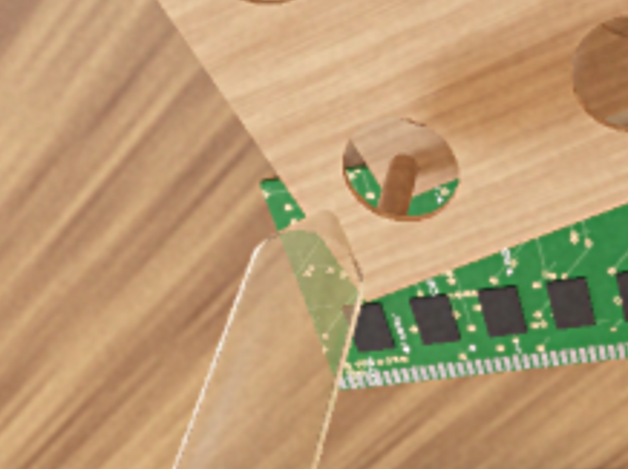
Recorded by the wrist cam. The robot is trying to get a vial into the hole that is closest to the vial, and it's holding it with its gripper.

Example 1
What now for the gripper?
Shift the vial 7.9 mm right and 2.3 mm away from the camera. Then slide it straight in.
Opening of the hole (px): (400, 171)
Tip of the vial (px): (325, 221)
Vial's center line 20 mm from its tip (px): (296, 311)
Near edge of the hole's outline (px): (416, 121)
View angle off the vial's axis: 35°
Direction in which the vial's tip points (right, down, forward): [0.07, -0.71, 0.70]
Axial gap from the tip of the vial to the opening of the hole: 21.2 mm
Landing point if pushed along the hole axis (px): (352, 140)
